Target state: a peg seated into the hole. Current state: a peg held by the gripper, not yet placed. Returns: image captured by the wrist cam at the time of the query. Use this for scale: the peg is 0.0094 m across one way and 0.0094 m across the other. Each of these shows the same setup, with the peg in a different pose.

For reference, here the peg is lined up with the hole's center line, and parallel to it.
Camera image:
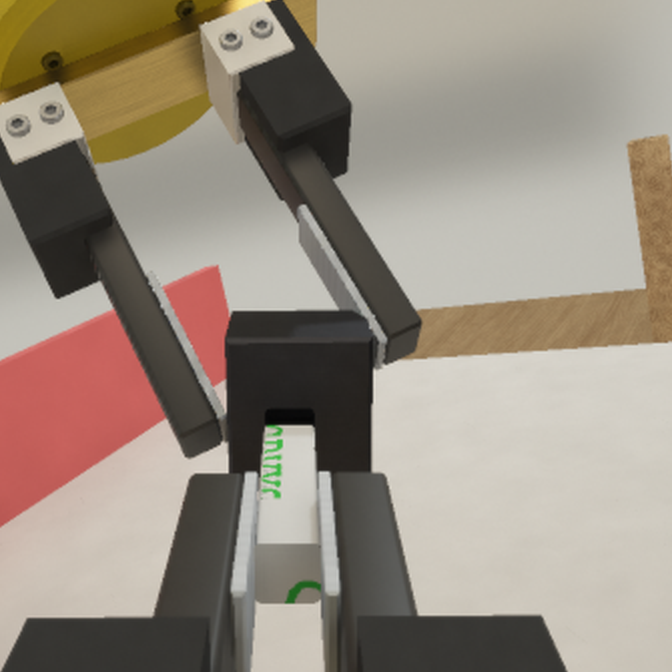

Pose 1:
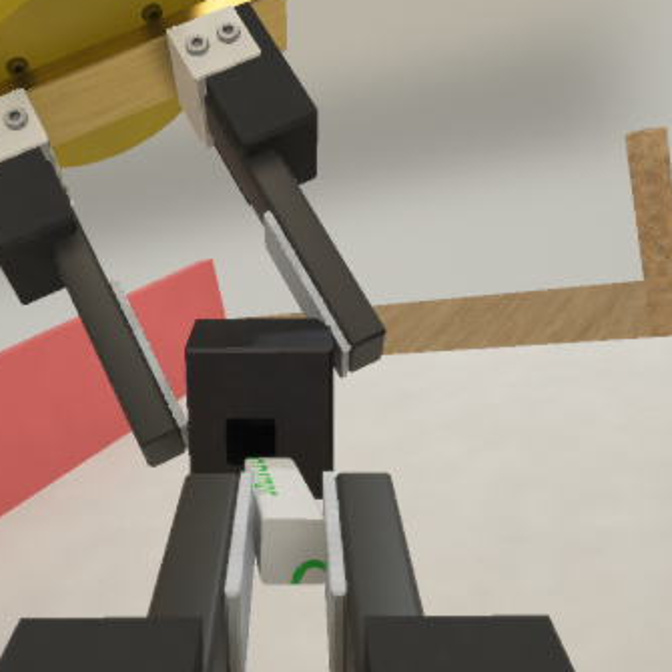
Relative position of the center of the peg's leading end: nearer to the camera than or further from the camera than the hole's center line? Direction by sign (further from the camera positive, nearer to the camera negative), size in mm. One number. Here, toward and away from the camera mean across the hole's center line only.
4.5

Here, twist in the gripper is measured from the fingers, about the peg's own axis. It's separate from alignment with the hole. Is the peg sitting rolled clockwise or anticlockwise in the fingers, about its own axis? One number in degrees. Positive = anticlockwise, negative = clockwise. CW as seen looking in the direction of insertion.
-2.7

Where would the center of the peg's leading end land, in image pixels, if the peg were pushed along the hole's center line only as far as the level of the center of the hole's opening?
(269, 464)

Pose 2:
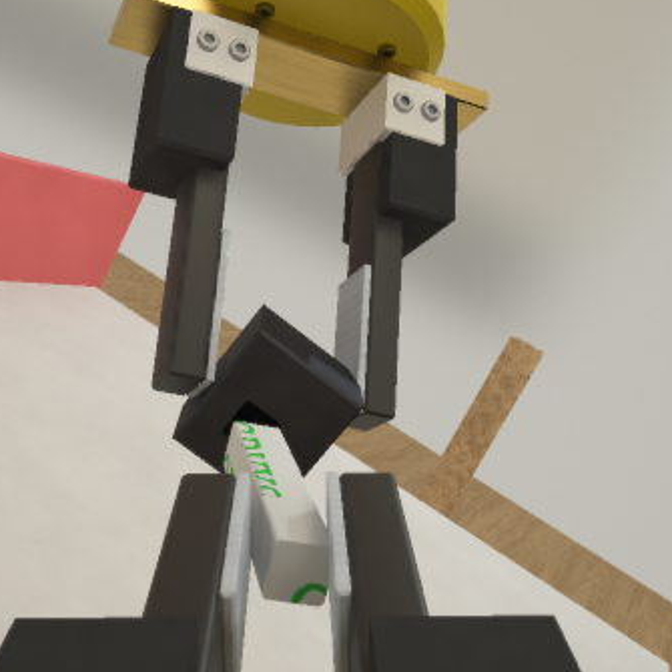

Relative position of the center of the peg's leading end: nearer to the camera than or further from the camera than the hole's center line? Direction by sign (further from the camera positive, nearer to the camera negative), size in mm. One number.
-7.0

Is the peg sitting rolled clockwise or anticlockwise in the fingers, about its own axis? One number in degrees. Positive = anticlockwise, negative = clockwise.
-14.8

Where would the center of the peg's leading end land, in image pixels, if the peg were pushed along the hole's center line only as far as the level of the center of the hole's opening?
(257, 398)

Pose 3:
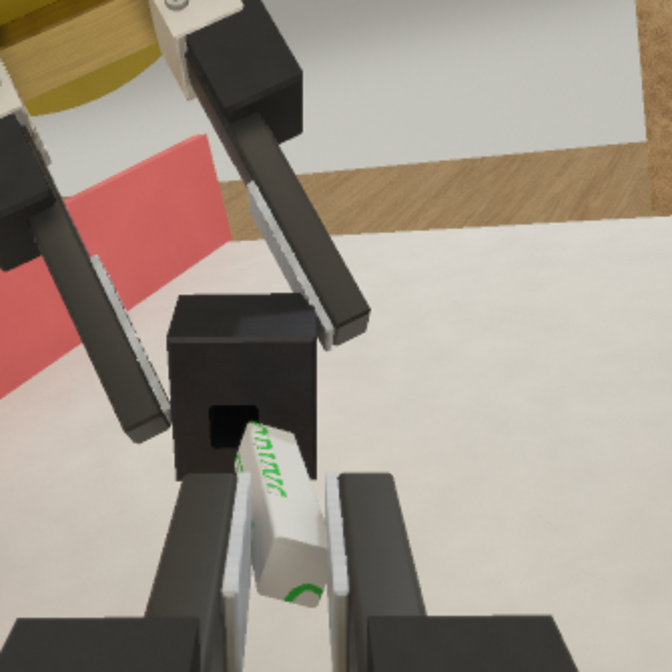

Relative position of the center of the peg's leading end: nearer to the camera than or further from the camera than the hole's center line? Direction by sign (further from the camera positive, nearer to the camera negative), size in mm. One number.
-0.8

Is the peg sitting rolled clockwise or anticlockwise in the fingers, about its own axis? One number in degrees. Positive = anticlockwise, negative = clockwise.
-19.7

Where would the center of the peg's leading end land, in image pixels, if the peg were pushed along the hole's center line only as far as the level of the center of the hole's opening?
(265, 426)
